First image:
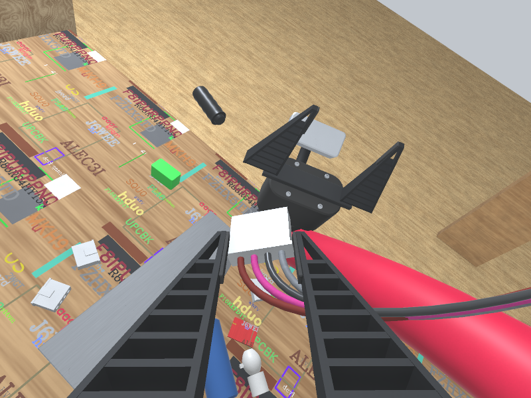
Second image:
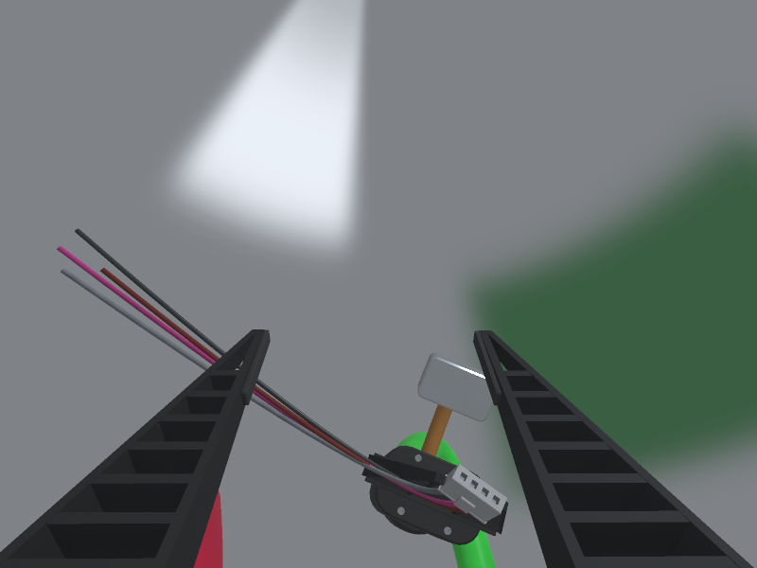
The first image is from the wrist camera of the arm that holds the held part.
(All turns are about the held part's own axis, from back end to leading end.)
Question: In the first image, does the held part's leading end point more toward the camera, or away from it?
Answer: Away
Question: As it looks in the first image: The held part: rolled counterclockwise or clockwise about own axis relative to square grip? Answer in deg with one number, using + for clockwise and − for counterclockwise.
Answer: -14
